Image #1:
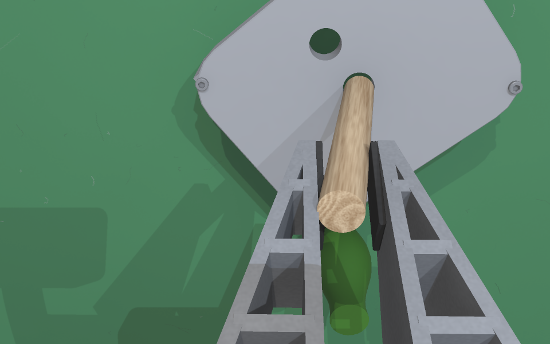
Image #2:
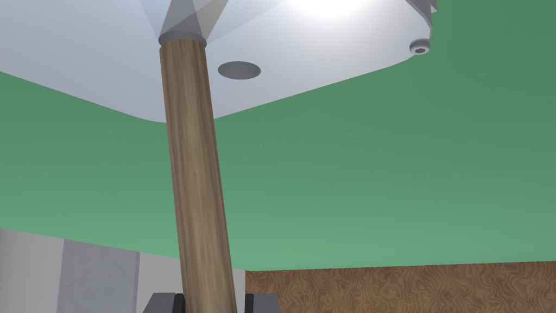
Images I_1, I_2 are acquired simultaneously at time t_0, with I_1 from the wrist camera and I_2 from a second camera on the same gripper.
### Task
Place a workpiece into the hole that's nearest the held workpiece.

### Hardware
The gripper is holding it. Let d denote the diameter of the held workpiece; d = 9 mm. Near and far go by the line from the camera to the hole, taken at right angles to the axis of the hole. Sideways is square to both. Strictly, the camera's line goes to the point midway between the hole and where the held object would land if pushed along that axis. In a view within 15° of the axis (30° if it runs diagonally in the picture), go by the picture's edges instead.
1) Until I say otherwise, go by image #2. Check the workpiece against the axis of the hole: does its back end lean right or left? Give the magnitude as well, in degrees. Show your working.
Tip at (182, 50)
30 mm back along its center line: (198, 196)
If it were straight, that would be at (174, 197)
The difference has a component of 23.9 px right
At about 5.49 px/mm, that's 23.9 / 5.49 = 4.4 mm
Its back end leans asin(4.4 / 30) = 8° that way, so its tip points left
=> Right, 8°
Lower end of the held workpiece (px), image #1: (359, 90)
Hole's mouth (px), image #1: (358, 87)
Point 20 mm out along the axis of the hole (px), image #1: (366, 110)
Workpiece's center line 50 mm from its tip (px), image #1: (349, 158)
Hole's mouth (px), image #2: (182, 42)
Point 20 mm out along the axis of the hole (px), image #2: (177, 137)
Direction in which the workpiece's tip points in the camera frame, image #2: [-0.14, -0.95, 0.26]
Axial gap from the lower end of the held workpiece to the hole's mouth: 1.8 mm
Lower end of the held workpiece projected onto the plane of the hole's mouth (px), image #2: (182, 41)
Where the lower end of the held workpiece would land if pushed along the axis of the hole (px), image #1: (358, 88)
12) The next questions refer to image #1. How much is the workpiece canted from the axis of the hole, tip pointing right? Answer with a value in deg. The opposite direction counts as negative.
8
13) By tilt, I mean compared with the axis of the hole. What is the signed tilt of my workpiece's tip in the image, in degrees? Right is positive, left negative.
8°
